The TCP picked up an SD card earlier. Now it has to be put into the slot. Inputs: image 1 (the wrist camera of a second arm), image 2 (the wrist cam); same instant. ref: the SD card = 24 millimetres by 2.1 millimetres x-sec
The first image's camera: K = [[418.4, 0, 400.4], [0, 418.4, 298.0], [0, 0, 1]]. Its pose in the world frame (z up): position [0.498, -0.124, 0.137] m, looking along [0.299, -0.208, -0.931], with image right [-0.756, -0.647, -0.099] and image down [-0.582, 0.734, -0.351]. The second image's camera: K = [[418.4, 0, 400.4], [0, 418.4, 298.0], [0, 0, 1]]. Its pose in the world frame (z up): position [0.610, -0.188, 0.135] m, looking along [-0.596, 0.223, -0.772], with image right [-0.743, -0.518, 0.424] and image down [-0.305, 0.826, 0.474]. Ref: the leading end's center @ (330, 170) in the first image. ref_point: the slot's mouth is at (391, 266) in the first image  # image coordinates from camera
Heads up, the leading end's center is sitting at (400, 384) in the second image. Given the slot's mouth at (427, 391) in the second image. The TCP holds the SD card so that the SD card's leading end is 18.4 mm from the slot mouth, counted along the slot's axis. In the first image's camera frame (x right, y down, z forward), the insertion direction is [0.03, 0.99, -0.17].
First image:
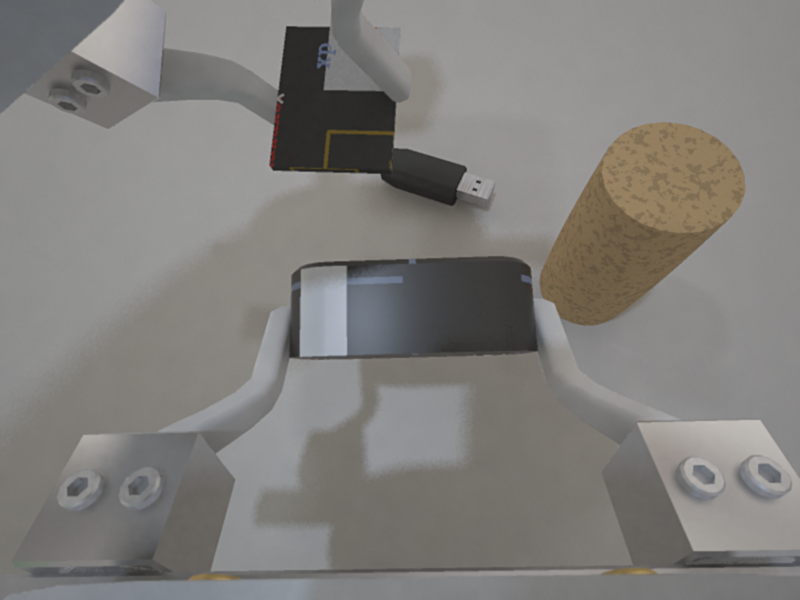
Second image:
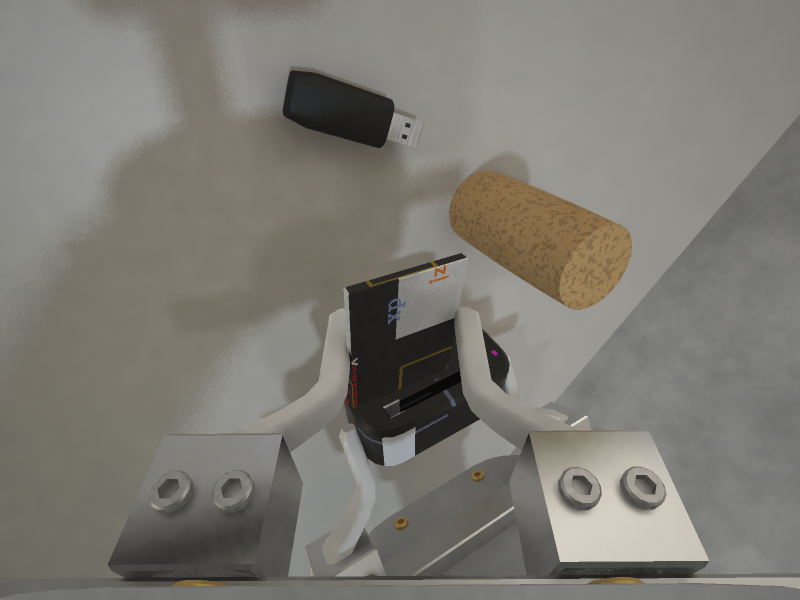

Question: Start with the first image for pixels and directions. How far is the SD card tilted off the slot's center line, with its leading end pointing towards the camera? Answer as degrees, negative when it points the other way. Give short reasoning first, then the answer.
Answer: Leading end at (330, 170)
20 mm back along its center line: (339, 80)
If it were straight, that would be at (331, 79)
The difference has a component of 0.7 px farther from the camera
At about 3.35 px/mm, that's 0.7 / 3.35 = 0.2 mm
Its back end leans asin(0.2 / 20) = 1° that way, so its leading end points closer to the camera
So: 1
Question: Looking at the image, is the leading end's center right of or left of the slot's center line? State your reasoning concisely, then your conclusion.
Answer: Leading end at (330, 170), slot at (391, 266)
Gap along the axis ≈ 18.4 mm
Pushed straight in, it lands at (330, 261)
Its miss has a component of 60.7 px left
Scale that way ≈ 5.15 px/mm
Offset = 60.7 / 5.15 = 11.8 mm
So: left
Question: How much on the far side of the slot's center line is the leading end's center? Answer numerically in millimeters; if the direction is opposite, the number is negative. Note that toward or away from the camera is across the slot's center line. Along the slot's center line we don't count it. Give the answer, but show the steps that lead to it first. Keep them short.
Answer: The first image: leading end at (330, 170), slot at (391, 266)
The second image: leading end at (400, 384), slot at (427, 391)
Let g be the gap along the axis, d the offset away from the first image's camera, and s the offset to the right in the first image
s ≈ -11.8 mm
In the first image it looks 19.0 mm out along the axis: 0.97 g - 0.24 d - 0.02 s = 19.0
In the second image it looks 1.1 mm out along the axis: 0.55 g + 0.62 d + 0.56 s = 1.1
Solving: g = 18.4 mm, d = -3.9 mm
So: -3.9
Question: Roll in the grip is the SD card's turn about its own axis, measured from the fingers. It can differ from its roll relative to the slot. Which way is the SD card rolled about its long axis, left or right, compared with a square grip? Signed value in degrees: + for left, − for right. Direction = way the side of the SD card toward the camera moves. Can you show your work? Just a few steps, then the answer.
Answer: Across its leading end, its midline runs from (270, 168) to (391, 172)
Square in the fingers, that would run from (287, 182) to (381, 156)
So it's rolled about 29° right
So: -29
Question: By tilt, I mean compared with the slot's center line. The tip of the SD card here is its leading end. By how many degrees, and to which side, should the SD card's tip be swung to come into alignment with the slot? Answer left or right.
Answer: 5 degrees, right
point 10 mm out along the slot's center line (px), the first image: (390, 219)
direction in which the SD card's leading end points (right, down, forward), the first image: [-0.05, 0.98, -0.19]
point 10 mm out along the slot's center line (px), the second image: (429, 369)
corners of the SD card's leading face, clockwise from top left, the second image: (349, 401), (442, 363), (447, 369), (353, 408)
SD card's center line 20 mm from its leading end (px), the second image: (405, 320)
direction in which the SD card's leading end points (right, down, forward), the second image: [-0.05, 0.76, 0.65]
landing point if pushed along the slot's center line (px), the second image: (401, 426)
